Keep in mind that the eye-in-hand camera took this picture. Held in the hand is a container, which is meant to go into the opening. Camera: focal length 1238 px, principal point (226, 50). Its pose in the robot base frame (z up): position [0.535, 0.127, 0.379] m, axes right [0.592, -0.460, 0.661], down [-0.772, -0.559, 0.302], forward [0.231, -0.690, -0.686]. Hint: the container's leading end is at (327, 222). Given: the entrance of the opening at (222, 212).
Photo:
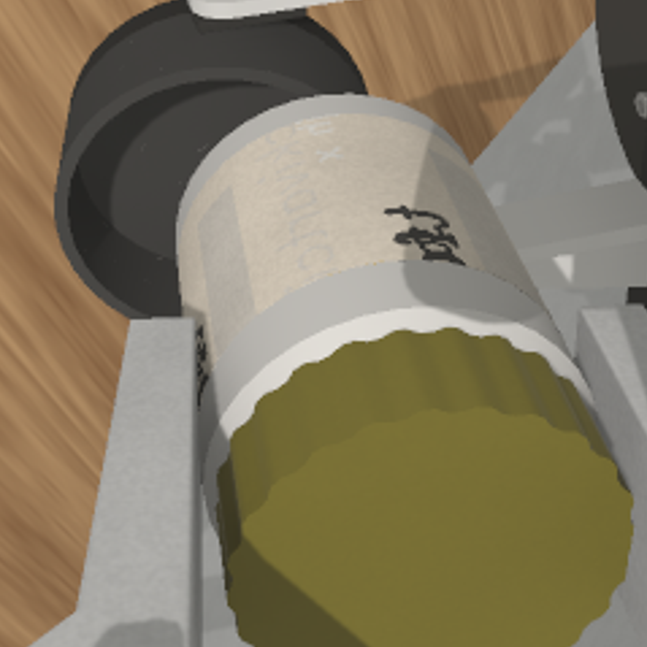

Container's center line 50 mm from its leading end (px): (403, 469)
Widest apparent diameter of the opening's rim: 308 px
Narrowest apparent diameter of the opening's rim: 249 px
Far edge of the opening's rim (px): (236, 330)
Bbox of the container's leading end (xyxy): [188, 99, 462, 333]
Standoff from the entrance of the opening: 3 mm
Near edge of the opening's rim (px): (207, 80)
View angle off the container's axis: 36 degrees
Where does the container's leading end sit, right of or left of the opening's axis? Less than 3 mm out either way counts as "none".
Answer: Right
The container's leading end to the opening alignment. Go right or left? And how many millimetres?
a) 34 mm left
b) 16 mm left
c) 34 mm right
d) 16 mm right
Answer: b
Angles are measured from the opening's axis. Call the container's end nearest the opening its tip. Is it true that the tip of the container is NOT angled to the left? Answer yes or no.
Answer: no
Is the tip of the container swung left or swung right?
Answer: It's swung left.
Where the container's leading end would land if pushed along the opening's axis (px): (325, 210)
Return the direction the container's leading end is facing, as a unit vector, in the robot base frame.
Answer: [0.49, -0.32, -0.81]
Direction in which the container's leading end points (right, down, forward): [-0.10, -0.44, 0.89]
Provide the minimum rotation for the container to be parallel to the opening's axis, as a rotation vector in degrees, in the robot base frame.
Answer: [-1, -5, 1]
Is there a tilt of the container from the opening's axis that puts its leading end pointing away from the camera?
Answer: Yes
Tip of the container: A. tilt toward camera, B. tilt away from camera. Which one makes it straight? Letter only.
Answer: A
